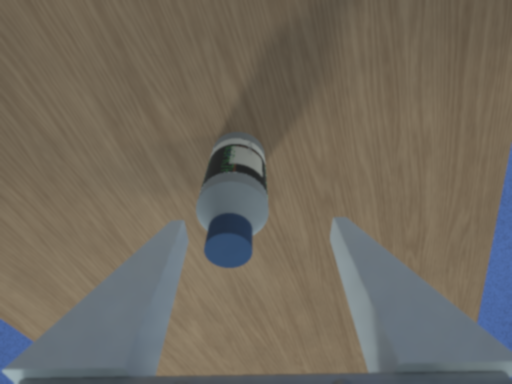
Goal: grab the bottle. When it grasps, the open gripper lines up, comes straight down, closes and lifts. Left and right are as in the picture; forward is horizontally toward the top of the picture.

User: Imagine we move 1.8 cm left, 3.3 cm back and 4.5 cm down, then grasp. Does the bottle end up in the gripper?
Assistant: Yes.

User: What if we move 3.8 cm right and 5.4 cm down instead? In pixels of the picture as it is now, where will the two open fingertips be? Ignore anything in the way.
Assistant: (268, 170) and (374, 168)

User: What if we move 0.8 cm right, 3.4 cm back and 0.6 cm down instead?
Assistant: (213, 271) and (334, 269)

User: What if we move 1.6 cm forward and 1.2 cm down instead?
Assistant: (187, 185) and (330, 182)

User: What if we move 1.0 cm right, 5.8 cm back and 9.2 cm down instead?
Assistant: (230, 209) and (307, 208)
